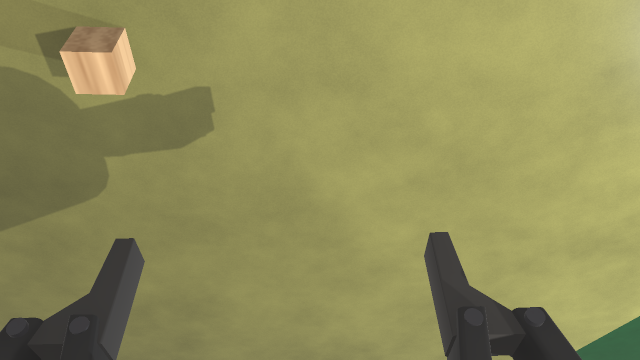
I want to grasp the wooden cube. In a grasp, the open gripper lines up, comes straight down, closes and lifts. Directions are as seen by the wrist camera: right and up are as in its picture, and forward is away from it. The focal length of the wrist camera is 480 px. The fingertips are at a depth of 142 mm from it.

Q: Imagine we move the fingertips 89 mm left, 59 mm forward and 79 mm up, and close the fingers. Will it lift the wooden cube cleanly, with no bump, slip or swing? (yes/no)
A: yes

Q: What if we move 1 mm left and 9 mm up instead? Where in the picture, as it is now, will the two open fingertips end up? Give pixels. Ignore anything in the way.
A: [135, 218] and [422, 212]

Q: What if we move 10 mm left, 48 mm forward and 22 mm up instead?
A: [159, 176] and [374, 172]

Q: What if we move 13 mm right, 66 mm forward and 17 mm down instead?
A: [225, 267] and [421, 263]
